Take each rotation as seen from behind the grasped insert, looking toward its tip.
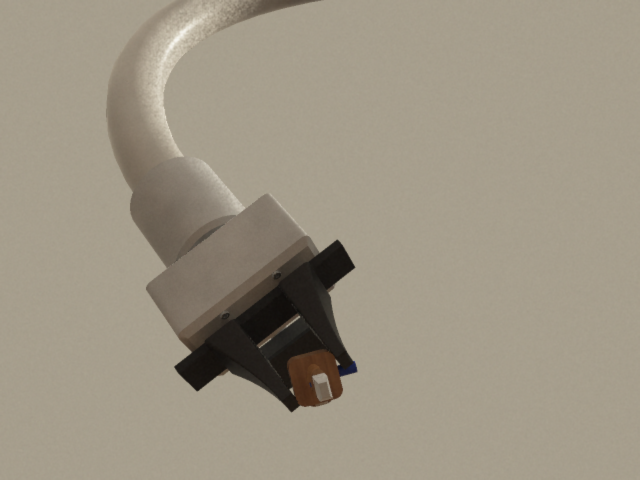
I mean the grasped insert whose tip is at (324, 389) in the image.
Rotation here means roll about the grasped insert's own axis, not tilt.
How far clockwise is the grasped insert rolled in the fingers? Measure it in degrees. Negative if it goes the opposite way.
-23
